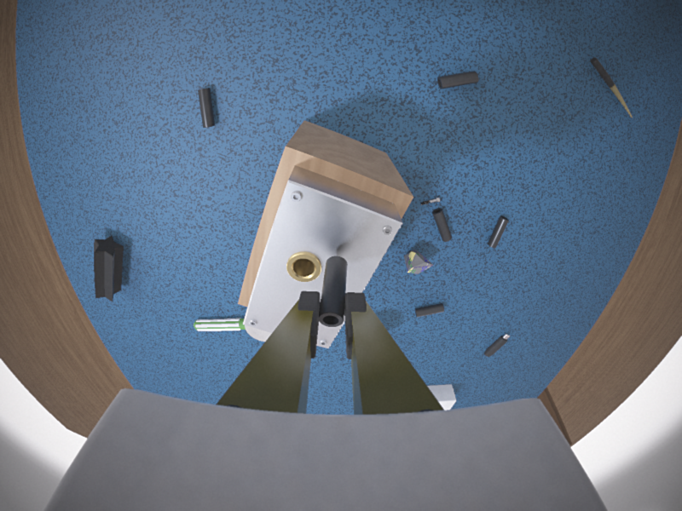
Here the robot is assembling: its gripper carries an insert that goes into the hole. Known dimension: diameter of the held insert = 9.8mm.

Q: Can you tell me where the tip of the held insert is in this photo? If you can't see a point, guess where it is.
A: (336, 264)
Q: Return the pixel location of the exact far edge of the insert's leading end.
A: (335, 271)
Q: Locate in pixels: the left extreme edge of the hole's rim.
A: (292, 267)
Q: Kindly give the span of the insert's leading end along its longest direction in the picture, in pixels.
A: 22 px
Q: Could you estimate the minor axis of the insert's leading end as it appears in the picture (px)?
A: 16 px
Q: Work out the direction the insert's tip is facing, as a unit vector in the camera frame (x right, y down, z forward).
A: [0.06, -0.67, 0.74]
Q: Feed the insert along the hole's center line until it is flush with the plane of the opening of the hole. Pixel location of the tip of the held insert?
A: (336, 256)
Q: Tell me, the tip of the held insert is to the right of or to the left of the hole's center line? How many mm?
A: right, 15.1 mm
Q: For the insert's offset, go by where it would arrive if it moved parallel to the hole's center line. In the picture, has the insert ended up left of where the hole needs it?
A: No
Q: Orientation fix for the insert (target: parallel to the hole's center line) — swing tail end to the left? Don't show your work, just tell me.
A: no
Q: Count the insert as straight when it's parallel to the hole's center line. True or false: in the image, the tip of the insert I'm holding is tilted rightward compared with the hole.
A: True
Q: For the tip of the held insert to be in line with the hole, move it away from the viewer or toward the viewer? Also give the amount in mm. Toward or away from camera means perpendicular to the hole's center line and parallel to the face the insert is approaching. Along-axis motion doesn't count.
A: away, 8.2 mm
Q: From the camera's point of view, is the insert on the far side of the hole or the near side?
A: The near side
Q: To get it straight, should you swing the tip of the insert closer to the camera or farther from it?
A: farther
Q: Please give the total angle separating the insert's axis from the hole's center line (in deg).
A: 10.1 degrees
